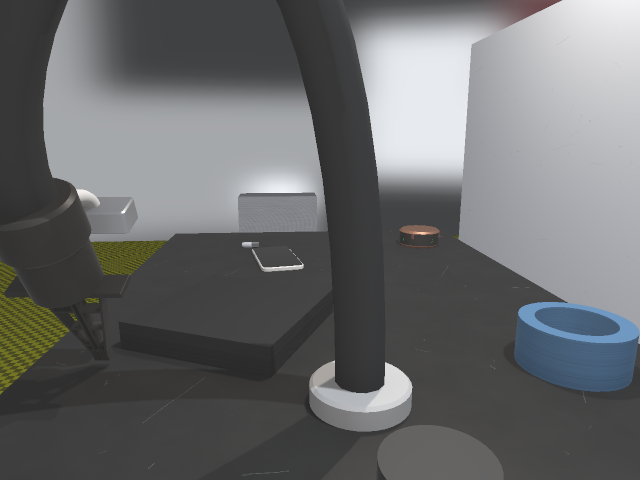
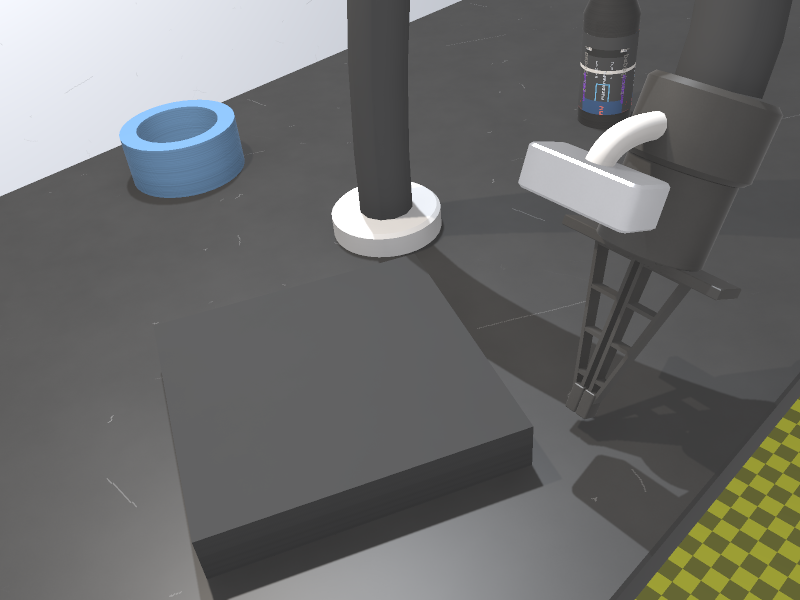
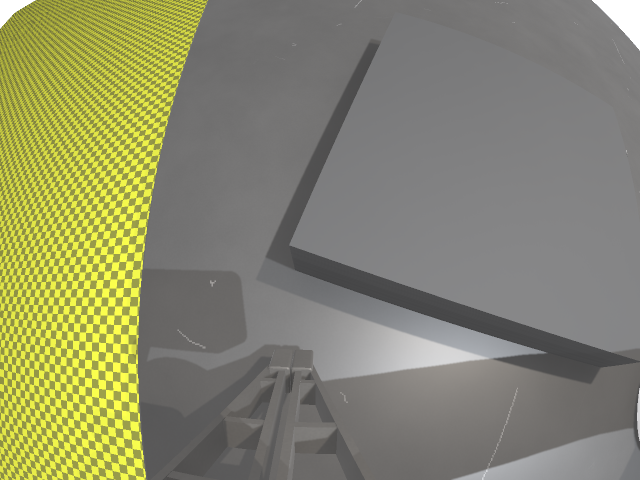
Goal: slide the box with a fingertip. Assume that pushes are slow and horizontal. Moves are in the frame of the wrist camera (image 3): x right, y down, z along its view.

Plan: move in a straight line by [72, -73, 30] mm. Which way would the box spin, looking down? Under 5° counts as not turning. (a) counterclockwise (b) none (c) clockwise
c

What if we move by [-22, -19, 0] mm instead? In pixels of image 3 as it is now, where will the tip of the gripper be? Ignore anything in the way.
[239, 314]
